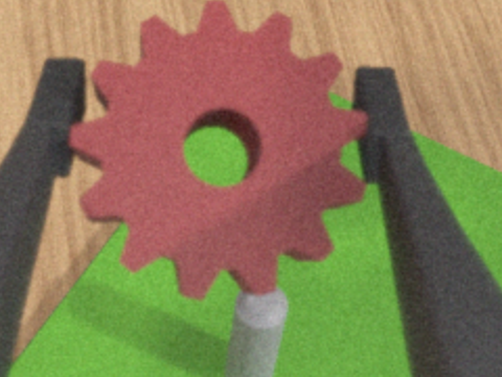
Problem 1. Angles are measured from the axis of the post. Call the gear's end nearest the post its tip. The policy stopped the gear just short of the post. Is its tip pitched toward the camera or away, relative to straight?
Its tip is pitched away from the camera.
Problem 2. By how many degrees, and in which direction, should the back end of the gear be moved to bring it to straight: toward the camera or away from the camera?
30.7°, away from the camera
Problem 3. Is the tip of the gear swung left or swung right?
It's swung left.
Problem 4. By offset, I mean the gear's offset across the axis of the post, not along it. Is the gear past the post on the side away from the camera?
No
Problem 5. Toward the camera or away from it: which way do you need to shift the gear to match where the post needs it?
Away
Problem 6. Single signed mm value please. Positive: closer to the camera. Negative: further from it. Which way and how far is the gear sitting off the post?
5
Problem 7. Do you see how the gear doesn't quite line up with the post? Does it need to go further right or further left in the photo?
It needs to go further right.
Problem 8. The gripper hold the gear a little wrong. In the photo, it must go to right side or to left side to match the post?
Right side
